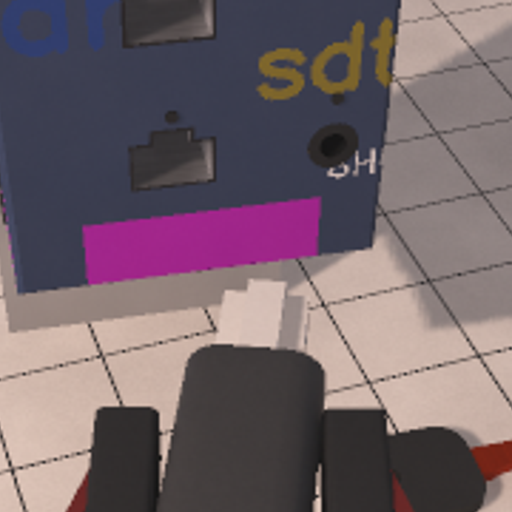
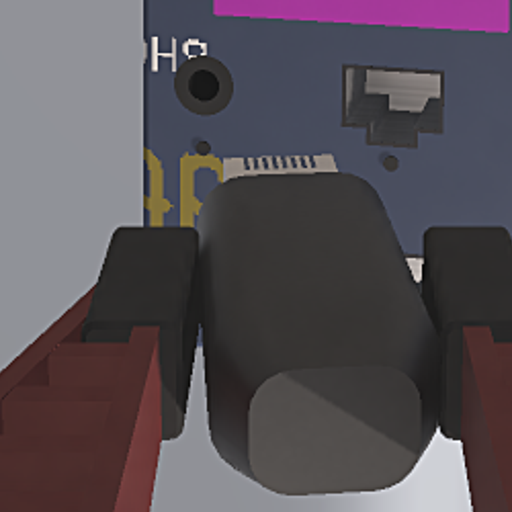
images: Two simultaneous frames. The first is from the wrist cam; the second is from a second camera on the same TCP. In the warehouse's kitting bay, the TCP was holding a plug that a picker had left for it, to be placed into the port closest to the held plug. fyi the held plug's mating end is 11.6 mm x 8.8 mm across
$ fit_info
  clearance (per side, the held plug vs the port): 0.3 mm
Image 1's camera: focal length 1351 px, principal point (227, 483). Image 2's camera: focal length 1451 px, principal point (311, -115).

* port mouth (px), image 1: (172, 164)
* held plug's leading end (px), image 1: (266, 310)
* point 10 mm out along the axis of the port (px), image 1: (184, 204)
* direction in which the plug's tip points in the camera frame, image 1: [0.12, -0.73, 0.67]
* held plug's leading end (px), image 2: (277, 185)
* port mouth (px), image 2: (392, 99)
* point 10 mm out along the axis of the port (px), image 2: (379, 120)
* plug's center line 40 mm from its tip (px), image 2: (320, 367)
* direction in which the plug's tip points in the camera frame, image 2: [-0.11, -0.16, 0.98]
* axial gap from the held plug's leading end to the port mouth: 35.6 mm
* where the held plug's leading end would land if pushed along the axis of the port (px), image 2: (341, 97)
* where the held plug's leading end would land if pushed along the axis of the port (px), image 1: (215, 158)

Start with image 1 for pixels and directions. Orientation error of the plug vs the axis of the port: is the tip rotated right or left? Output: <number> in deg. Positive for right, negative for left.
17

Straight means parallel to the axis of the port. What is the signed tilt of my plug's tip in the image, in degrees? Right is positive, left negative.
17°

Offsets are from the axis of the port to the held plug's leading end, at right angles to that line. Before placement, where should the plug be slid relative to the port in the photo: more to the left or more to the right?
It should be slid more to the left.

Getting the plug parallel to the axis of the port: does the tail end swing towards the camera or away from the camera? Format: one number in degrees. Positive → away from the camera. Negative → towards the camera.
7
